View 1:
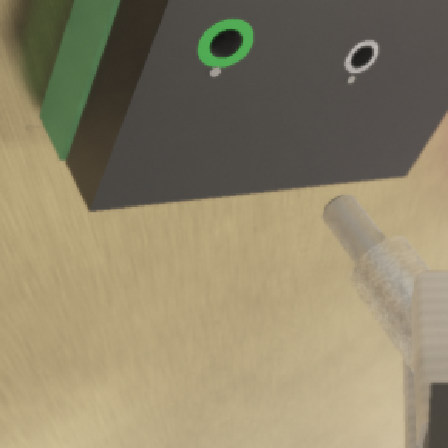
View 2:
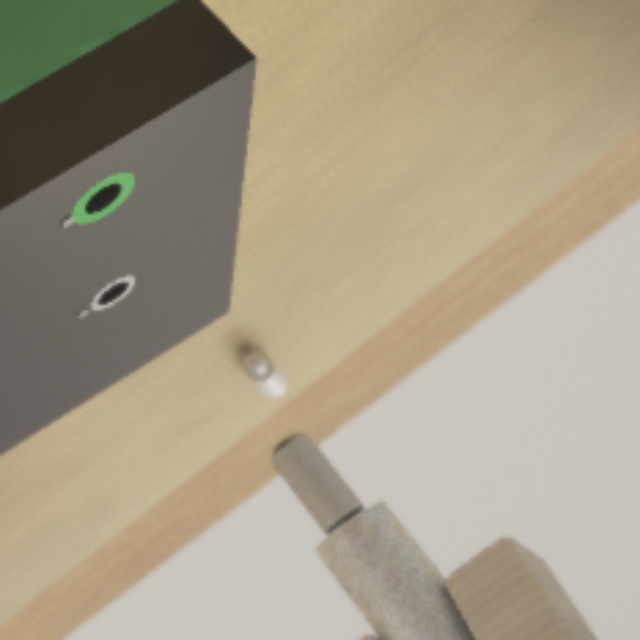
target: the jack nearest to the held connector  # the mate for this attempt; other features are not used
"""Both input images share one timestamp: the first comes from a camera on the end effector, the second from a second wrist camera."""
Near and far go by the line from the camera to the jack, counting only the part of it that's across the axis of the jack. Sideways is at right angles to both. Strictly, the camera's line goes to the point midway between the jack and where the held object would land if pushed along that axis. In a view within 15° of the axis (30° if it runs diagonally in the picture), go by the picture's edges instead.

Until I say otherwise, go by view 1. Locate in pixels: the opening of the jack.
(226, 43)
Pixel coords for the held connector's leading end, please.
(335, 204)
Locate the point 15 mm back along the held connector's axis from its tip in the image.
(395, 283)
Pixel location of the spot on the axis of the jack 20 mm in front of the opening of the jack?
(281, 115)
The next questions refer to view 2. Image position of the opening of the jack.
(103, 198)
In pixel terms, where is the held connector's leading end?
(284, 442)
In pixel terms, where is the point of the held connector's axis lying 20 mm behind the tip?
(406, 600)
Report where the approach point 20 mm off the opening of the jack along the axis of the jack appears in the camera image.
(191, 313)
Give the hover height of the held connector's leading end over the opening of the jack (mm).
39 mm
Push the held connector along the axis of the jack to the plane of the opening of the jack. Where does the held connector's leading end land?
(96, 196)
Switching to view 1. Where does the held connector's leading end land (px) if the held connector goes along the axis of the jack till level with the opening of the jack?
(216, 47)
